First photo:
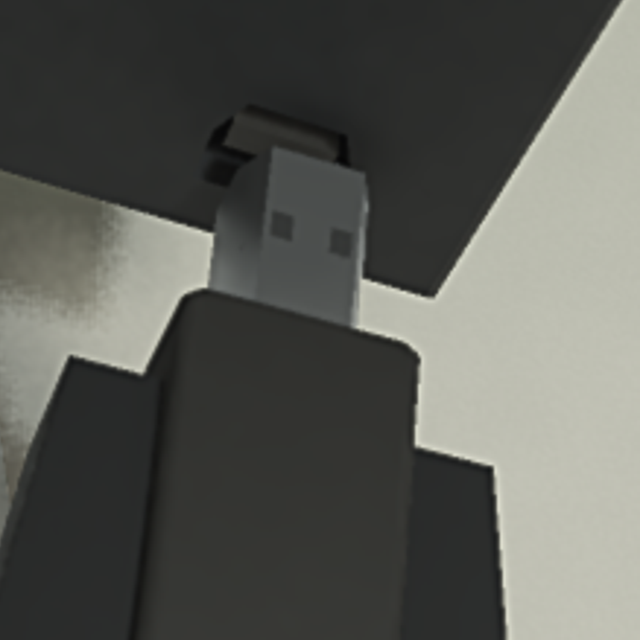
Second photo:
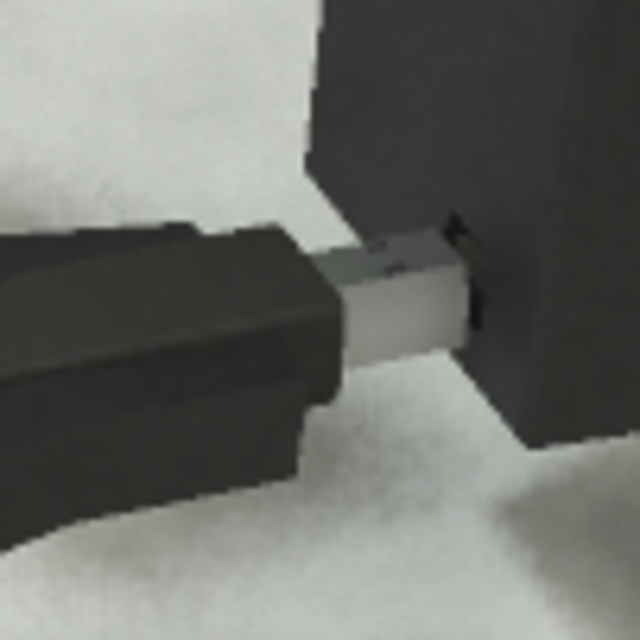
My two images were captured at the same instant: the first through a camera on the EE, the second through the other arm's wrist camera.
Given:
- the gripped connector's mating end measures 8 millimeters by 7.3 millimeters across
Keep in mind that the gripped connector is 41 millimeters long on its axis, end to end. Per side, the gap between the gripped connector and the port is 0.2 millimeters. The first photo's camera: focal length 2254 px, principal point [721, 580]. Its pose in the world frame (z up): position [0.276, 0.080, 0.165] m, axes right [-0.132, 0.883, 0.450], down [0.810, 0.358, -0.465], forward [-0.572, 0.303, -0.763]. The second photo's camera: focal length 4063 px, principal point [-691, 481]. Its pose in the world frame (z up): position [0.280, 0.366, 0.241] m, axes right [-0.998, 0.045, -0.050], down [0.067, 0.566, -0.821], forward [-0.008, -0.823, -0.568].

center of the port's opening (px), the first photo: [279, 159]
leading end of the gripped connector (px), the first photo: [300, 191]
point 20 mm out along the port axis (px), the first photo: [241, 431]
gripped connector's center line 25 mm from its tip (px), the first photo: [261, 554]
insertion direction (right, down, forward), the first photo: [0.00, -0.85, 0.52]
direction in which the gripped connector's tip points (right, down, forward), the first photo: [0.00, -0.88, 0.48]
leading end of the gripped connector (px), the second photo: [449, 282]
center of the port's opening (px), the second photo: [462, 268]
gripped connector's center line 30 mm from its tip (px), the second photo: [98, 353]
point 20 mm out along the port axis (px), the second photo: [229, 303]
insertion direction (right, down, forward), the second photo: [0.98, -0.15, 0.13]
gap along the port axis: 1.8 mm
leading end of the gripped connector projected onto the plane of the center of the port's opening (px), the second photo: [470, 279]
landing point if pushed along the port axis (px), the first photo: [303, 168]
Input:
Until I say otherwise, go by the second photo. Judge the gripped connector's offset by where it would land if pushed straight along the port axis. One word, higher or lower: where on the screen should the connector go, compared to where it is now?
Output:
higher
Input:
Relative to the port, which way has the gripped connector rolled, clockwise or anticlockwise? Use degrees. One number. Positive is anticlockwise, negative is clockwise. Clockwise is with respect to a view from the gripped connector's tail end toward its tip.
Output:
0
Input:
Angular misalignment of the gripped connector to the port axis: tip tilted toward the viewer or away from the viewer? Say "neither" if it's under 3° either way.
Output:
neither
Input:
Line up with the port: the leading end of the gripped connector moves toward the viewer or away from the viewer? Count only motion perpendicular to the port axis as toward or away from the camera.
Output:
away
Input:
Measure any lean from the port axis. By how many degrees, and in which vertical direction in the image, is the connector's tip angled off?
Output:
3° up
